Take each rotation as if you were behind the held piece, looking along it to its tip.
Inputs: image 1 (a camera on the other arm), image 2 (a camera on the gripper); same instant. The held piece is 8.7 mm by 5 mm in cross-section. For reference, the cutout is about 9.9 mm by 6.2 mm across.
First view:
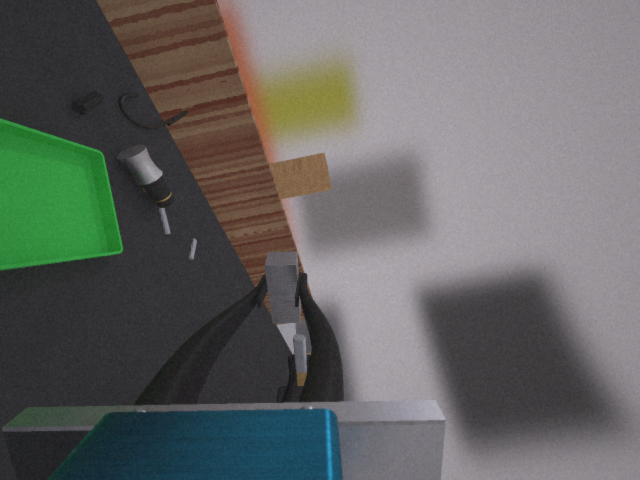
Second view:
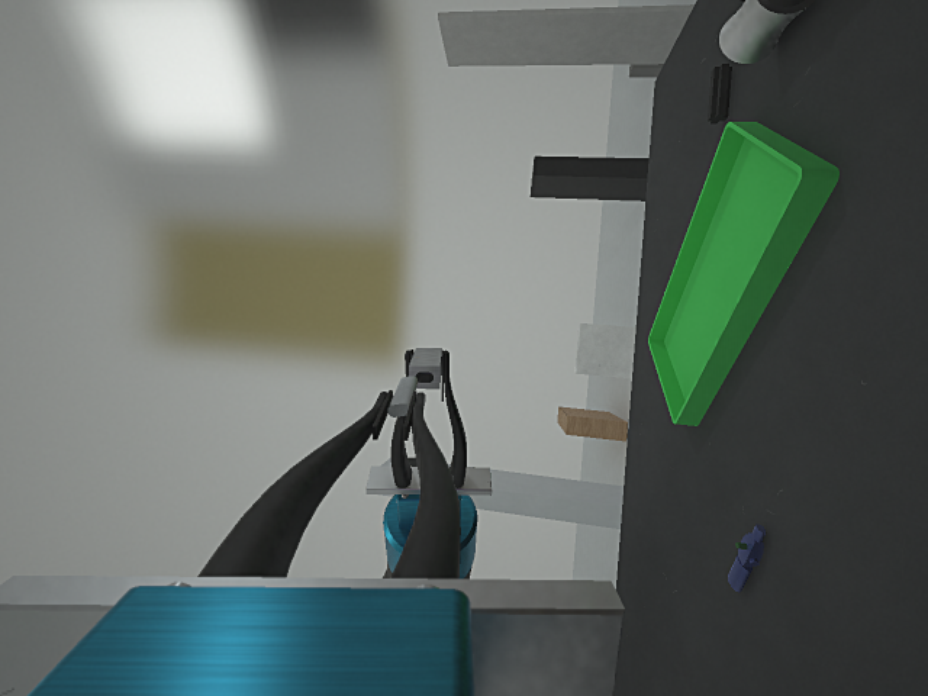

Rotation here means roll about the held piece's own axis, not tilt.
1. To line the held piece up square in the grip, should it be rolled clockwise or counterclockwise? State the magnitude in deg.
10° clockwise

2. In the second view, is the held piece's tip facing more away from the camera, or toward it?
Away
